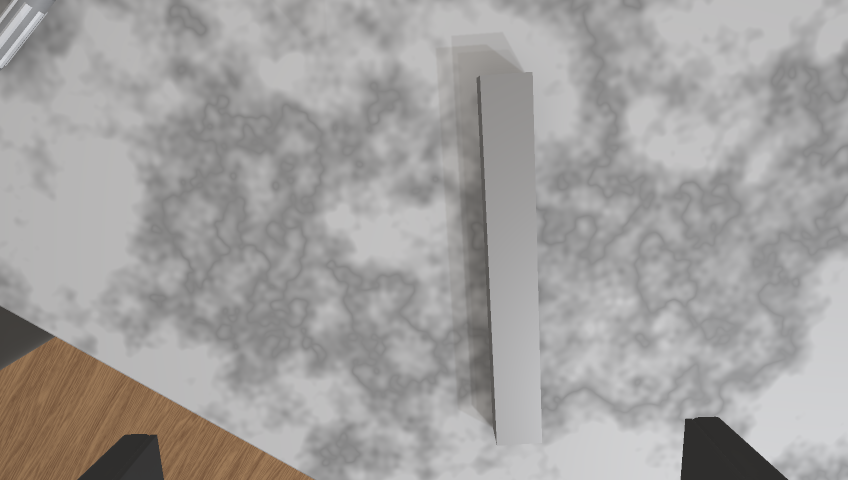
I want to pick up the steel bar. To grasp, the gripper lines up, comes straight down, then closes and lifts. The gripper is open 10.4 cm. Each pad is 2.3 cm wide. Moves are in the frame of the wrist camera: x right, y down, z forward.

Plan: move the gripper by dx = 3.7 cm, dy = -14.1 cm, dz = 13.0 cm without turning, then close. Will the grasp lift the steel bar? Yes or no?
No

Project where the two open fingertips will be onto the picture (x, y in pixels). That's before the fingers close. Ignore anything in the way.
(387, 30) and (627, 22)

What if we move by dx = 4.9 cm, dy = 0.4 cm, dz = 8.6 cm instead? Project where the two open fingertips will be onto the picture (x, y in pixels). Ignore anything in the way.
(413, 389) and (706, 380)

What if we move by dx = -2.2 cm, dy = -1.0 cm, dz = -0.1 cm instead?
(51, 439) and (572, 424)

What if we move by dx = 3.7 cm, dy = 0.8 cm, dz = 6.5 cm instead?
(374, 420) and (701, 410)
